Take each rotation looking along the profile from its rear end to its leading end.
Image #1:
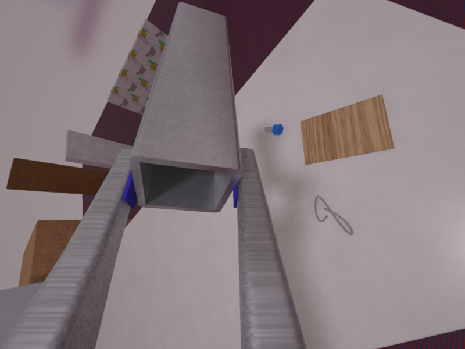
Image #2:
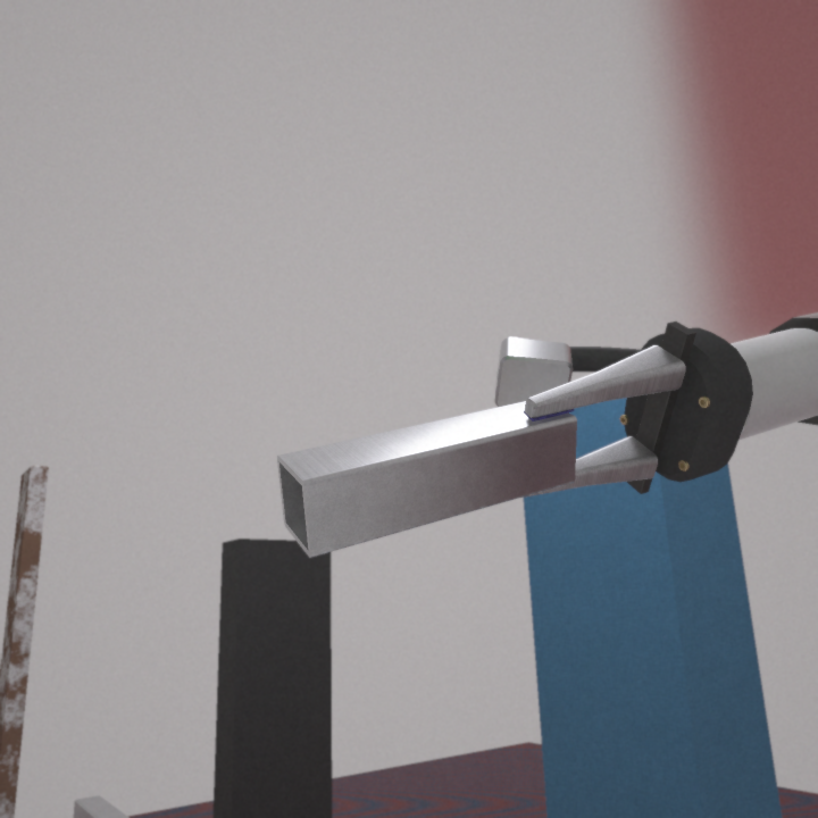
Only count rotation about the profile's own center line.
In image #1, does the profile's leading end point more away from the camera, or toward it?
Away
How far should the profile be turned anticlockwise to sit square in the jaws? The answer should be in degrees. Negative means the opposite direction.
15
